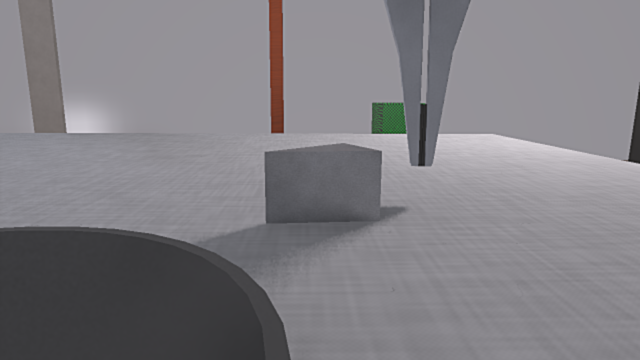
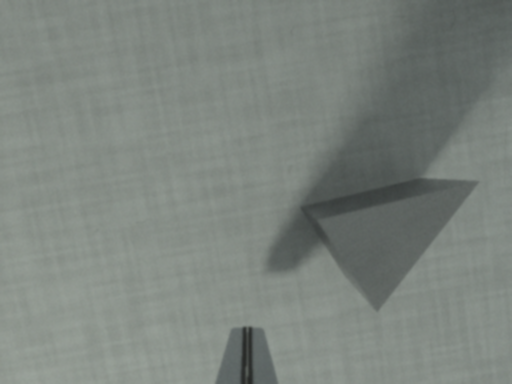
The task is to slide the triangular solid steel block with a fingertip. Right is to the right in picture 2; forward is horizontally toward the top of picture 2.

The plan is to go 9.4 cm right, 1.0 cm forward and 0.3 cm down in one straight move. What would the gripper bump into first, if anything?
Nothing
